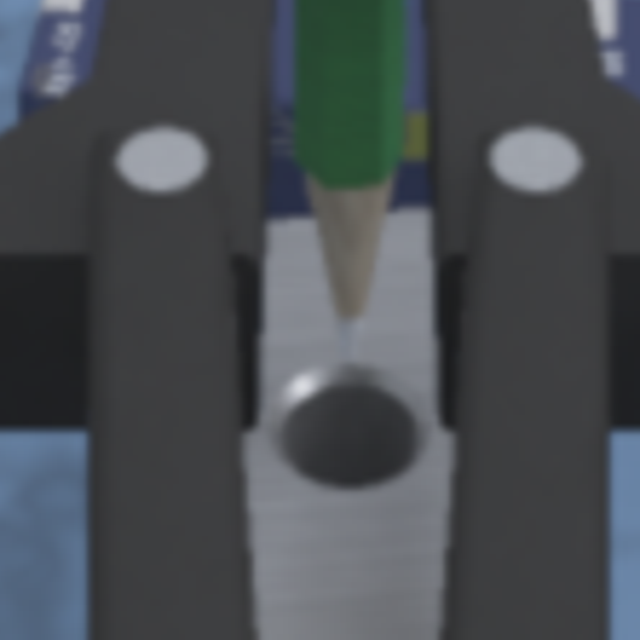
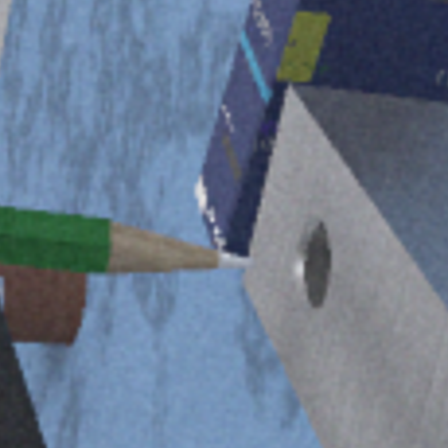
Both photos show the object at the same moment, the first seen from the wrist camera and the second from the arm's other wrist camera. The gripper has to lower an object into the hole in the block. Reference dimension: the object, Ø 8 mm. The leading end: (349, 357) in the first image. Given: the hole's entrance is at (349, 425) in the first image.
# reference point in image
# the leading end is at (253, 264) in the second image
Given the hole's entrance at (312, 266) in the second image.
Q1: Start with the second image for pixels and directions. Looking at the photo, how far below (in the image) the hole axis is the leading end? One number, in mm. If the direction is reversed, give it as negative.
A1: 1
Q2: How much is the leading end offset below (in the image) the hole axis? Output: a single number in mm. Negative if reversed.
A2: 1
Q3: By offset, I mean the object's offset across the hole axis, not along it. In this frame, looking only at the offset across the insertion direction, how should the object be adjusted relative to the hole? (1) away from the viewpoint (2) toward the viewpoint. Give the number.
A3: 1
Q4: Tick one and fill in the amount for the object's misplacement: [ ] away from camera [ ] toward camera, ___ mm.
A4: Toward camera, 1 mm
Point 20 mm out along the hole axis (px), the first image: (349, 221)
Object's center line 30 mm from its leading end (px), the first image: (349, 34)
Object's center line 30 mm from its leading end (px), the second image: (18, 236)
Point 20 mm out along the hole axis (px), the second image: (157, 248)
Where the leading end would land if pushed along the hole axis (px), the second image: (314, 271)
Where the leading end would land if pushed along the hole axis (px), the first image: (349, 436)
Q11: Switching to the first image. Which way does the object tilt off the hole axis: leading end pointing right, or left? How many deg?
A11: 0°
